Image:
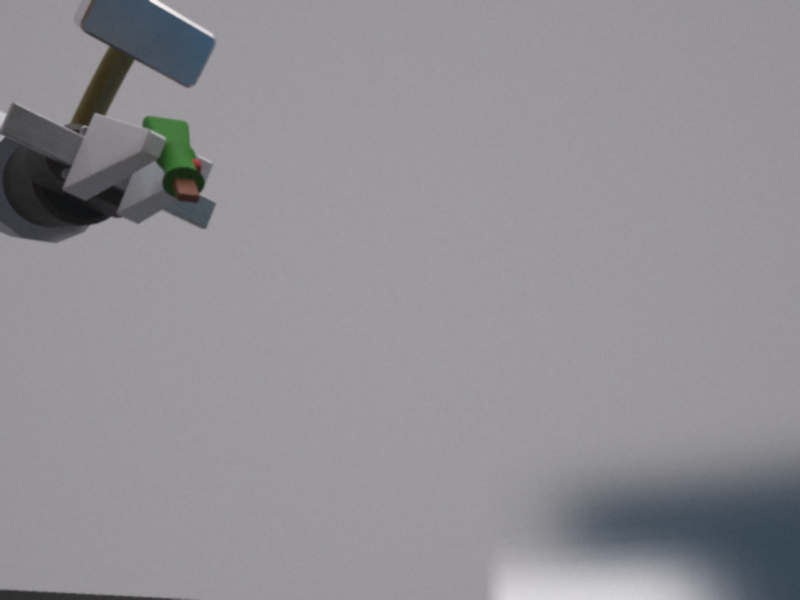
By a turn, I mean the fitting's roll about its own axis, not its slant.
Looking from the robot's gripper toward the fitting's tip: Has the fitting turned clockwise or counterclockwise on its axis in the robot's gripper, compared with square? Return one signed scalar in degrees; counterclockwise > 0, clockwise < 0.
-21
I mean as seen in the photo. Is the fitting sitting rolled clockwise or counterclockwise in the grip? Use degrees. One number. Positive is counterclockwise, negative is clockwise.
21
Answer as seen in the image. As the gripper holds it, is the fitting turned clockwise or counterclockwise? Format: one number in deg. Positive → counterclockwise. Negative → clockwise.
21
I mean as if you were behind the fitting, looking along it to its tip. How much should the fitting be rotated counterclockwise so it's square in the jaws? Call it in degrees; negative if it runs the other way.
21
